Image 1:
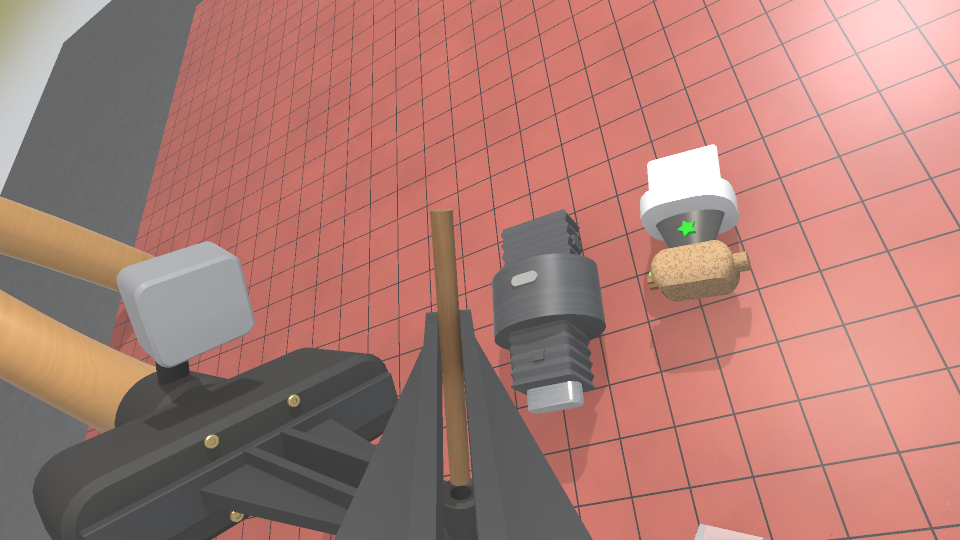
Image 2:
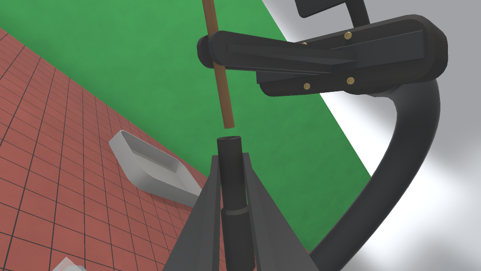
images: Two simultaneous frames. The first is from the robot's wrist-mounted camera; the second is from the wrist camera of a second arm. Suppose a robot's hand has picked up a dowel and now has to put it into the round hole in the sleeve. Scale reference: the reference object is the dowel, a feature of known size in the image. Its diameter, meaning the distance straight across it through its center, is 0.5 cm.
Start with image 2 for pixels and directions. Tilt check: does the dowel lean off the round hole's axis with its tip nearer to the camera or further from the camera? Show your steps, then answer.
Tip at (229, 127)
50 mm back along its center line: (210, 16)
If it were straight, that would be at (219, 18)
The difference has a component of 2.6 px nearer to the camera
At about 0.7 px/mm, that's 2.6 / 0.7 = 3.7 mm
Its tail end leans asin(3.7 / 50) = 4° that way, so its tip points further from the camera
=> Further
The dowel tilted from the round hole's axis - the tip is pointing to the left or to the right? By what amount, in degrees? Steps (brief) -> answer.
Tip at (229, 127)
50 mm back along its center line: (210, 16)
If it were straight, that would be at (219, 18)
The difference has a component of 8.6 px to the left
At about 2.24 px/mm, that's 8.6 / 2.24 = 3.8 mm
Its tail end leans asin(3.8 / 50) = 4° that way, so its tip points to the right
=> Right, 4°
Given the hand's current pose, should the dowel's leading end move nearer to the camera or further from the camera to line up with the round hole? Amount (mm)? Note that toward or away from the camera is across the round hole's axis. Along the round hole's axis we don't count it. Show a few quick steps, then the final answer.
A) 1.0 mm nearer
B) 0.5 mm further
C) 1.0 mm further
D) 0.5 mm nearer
Image 2: tip at (229, 127), round hole at (228, 137)
Image 1: tip at (460, 479), round hole at (460, 491)
Let g be the gap along the axis, d the offset away from image 2's camera, and s the offset to the right in image 2
s ≈ 0.8 mm
In image 2 it looks 4.6 mm out along the axis: 0.99 g + 0.1 d = 4.6
In image 1 it looks 0.1 mm across the axis (right is positive): 0.69 d - 0.72 s = 0.1
Solving: g = 4.5 mm, d = 1.0 mm
=> A
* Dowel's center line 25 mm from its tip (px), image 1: (453, 384)
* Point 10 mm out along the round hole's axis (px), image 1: (458, 457)
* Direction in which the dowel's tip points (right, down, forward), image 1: [0.05, 0.97, 0.22]
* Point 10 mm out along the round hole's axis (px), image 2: (226, 116)
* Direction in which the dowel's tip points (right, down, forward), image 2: [0.16, 0.97, 0.17]
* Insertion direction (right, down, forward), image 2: [0.09, 0.99, 0.09]
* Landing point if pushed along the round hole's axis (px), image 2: (230, 137)
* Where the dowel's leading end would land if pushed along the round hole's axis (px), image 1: (461, 494)
